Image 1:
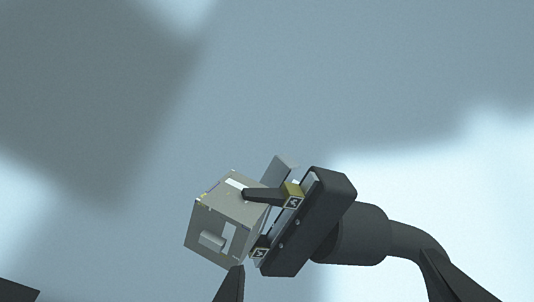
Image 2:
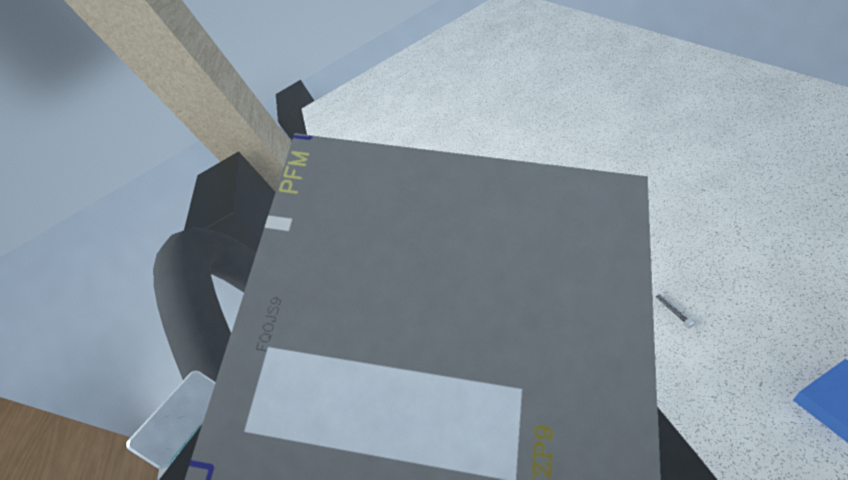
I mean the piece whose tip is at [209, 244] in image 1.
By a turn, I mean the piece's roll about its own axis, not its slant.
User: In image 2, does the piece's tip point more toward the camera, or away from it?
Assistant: away
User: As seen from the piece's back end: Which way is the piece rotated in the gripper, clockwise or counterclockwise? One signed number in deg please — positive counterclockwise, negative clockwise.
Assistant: -9
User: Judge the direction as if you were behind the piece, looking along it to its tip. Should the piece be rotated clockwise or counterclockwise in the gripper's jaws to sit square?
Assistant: counterclockwise
